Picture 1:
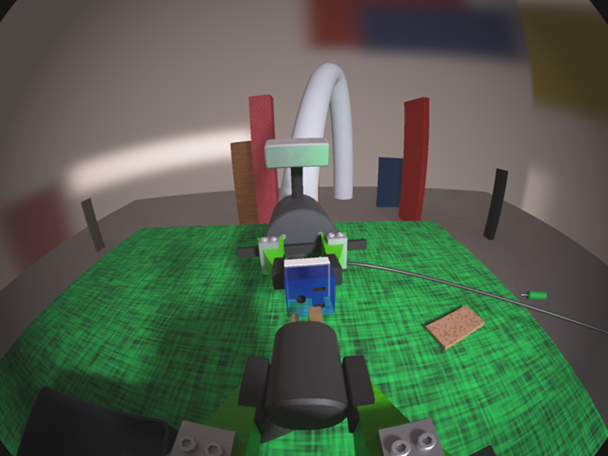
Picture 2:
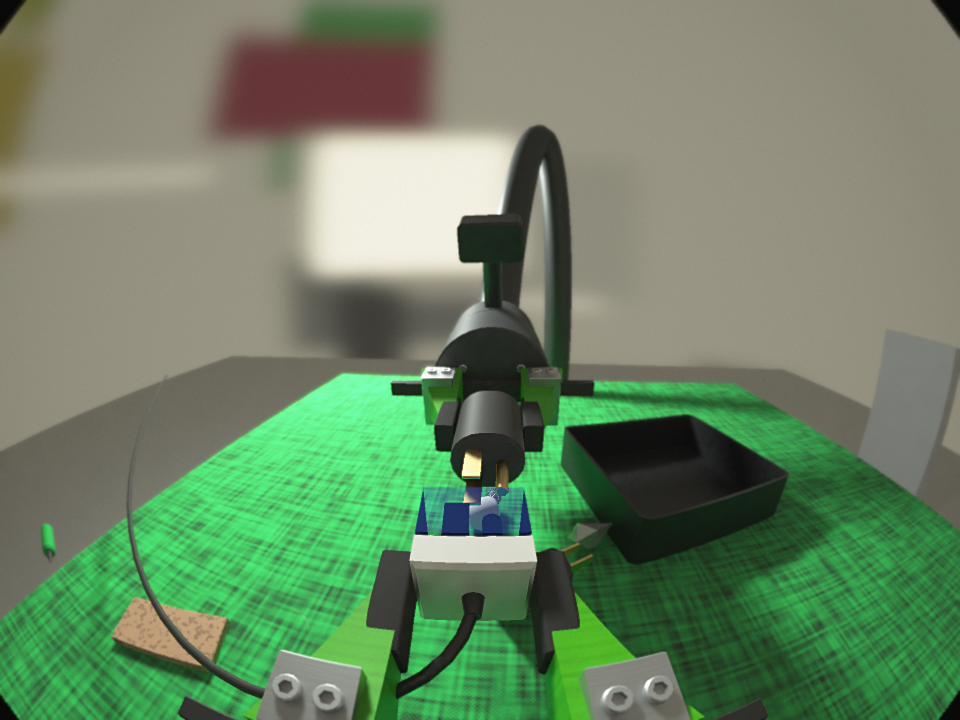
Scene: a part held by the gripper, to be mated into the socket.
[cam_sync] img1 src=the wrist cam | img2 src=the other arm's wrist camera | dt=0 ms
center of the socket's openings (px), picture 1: (310, 298)
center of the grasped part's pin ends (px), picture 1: (305, 316)
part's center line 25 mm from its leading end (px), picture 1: (305, 349)
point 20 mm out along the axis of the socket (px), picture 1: (314, 319)
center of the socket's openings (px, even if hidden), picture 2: (473, 520)
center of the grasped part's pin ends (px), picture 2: (485, 491)
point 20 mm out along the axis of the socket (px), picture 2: (473, 482)
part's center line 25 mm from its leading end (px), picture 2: (488, 454)
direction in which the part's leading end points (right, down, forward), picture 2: [-0.06, 0.33, -0.94]
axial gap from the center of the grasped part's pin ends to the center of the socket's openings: 0.016 m
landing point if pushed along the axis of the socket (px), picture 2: (486, 522)
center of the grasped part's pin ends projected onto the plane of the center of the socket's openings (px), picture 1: (303, 300)
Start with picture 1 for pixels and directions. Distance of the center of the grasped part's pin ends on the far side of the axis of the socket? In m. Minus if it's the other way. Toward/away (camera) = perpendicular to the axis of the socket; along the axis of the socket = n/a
0.001
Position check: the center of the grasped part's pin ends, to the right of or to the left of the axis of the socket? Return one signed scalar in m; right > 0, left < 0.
-0.004
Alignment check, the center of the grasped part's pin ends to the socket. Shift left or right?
right
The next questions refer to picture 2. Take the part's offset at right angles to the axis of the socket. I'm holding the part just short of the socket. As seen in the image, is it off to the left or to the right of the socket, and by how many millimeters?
To the right, 4 mm
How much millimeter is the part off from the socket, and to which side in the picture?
4 mm to the right
